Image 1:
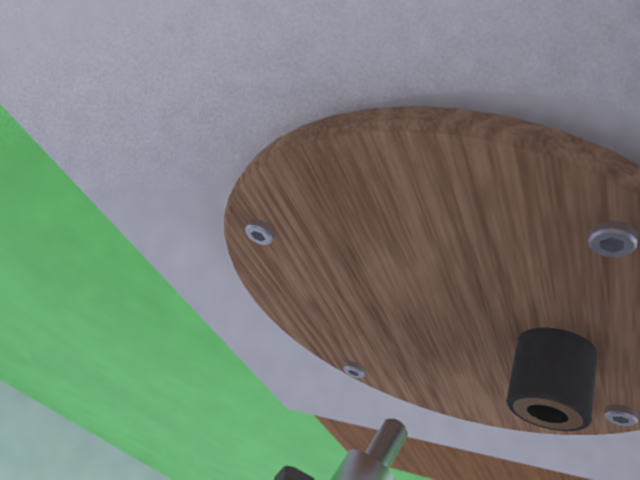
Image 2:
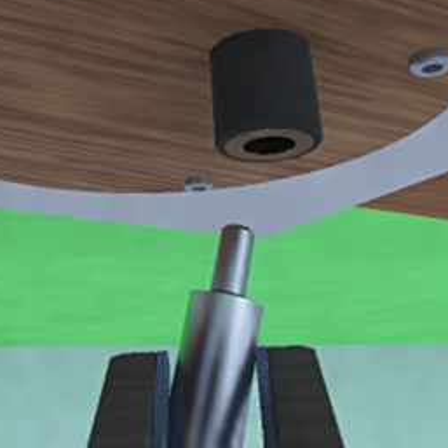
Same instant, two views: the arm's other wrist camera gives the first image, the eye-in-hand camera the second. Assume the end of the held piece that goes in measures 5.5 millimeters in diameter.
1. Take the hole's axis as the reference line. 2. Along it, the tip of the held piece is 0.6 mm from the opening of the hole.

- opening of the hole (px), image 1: (547, 413)
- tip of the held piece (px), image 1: (397, 424)
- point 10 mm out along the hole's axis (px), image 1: (538, 476)
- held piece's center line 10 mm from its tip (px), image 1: (374, 465)
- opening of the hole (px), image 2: (269, 145)
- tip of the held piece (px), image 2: (238, 227)
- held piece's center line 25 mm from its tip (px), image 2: (208, 403)
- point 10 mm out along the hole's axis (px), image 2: (278, 233)
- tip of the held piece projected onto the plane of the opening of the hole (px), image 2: (238, 223)
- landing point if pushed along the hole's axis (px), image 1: (398, 421)

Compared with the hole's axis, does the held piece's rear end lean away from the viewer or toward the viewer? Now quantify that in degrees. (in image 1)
toward, 9°

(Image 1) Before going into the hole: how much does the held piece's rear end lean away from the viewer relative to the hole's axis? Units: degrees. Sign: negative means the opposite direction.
-9

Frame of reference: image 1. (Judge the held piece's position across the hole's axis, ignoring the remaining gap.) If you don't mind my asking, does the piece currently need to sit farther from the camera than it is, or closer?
closer

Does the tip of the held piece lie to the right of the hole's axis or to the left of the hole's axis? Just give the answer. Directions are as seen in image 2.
left
